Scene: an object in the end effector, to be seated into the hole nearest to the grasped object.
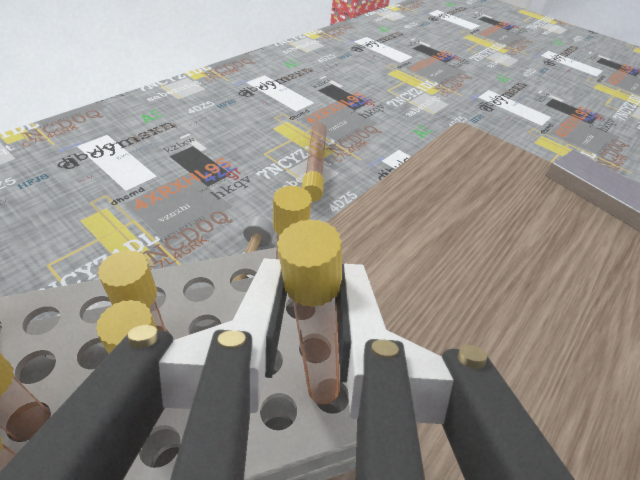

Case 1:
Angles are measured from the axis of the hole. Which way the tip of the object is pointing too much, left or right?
It points too much to the right.
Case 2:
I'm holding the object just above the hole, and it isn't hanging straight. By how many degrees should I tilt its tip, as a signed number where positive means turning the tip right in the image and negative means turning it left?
-7°
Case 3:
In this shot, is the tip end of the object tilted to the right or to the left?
It's tilted to the right.
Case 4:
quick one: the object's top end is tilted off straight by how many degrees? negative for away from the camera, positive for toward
+2°
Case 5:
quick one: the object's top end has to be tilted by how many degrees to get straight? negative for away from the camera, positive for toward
-2°
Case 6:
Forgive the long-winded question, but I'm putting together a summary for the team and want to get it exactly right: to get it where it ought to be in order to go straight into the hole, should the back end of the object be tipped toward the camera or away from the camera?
Away
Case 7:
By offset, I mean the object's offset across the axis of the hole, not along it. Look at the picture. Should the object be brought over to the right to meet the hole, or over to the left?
right
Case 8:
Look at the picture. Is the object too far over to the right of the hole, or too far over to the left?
left
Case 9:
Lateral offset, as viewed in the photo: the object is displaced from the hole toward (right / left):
Left
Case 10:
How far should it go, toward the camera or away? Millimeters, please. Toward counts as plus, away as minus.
+0.6 mm
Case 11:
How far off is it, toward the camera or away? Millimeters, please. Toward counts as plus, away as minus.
-0.6 mm
